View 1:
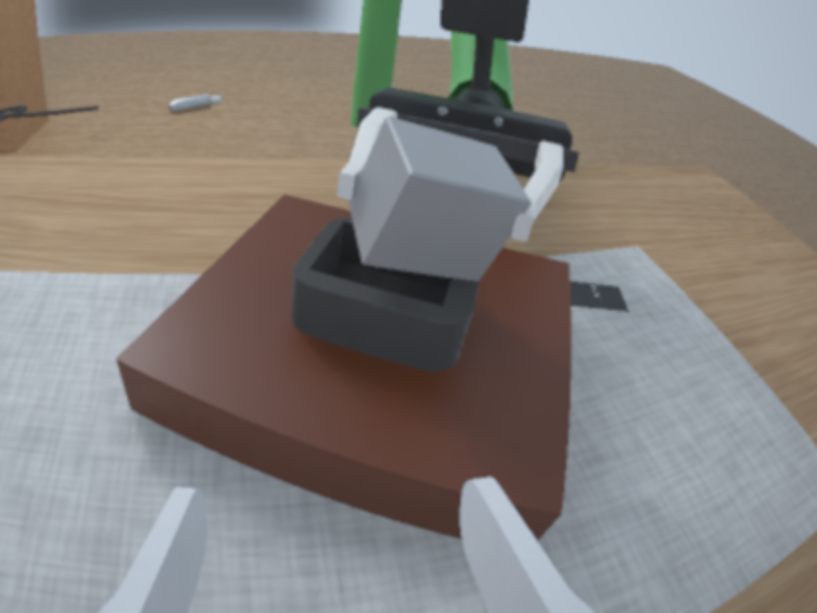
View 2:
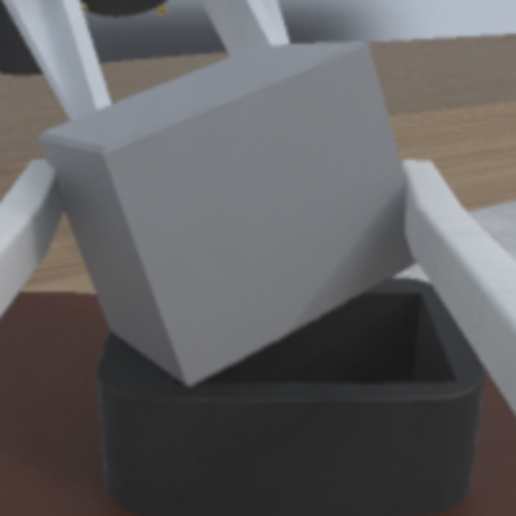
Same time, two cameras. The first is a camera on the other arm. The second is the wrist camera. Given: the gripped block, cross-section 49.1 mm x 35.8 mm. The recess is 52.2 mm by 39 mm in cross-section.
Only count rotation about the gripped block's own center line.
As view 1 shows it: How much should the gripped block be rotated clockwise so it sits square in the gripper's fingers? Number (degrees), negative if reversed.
30
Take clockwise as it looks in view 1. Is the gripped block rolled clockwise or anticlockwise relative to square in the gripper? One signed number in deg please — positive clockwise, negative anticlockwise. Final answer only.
-30
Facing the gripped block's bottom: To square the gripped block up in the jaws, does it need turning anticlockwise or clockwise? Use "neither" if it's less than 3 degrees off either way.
Anticlockwise
